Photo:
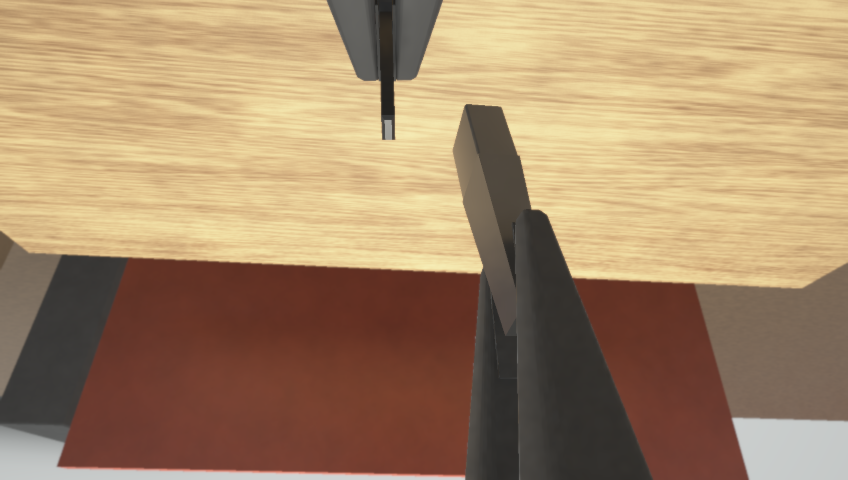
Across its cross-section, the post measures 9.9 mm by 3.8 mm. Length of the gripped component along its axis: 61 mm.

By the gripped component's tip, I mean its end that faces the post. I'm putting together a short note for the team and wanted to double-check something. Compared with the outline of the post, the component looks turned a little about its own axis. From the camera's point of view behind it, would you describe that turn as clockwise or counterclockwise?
Clockwise
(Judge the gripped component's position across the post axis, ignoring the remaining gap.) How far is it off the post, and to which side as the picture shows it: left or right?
24.2 mm to the right
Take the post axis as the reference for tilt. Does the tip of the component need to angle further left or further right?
Further right
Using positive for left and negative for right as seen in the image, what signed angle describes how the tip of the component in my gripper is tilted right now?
3.8°
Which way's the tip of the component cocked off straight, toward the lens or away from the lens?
Away
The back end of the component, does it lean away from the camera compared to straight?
No
